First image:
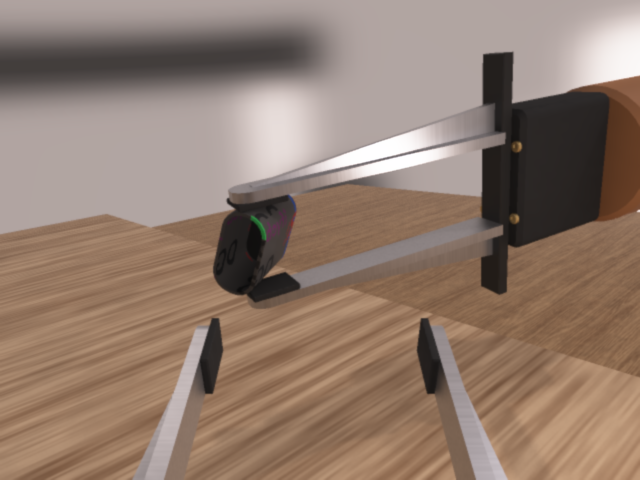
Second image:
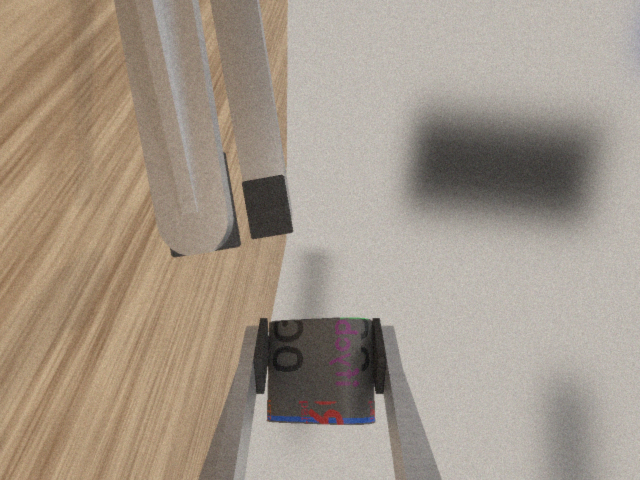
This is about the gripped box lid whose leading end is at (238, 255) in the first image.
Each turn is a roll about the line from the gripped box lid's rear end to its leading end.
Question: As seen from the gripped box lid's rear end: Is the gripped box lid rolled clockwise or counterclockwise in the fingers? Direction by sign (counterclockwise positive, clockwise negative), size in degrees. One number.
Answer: 23.0

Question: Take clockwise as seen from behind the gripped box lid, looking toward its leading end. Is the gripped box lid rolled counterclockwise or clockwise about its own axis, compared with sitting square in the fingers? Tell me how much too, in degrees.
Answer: 23.0 degrees counterclockwise

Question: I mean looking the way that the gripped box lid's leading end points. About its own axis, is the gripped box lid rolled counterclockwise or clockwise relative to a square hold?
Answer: counterclockwise

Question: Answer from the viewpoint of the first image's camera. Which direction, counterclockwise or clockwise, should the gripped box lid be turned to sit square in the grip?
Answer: counterclockwise
